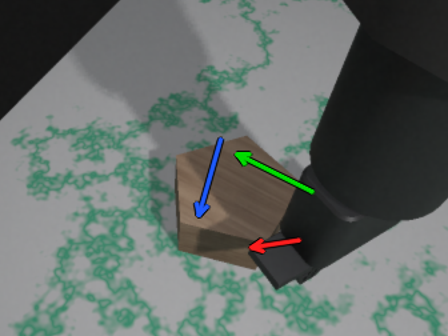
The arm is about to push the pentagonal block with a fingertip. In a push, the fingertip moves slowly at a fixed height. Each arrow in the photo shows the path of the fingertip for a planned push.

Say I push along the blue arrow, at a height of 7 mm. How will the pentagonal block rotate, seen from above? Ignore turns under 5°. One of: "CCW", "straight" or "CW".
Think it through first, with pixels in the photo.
The push goes from (220, 139) to (198, 215).
In the photo, it goes mostly down.
The center of mass is at (230, 201). Projected to the push's height, it's at (228, 210).
The push's line passes left of the center of mass.
Pushing down, left of the center of mass, turns it counterclockwise.
Answer: CCW
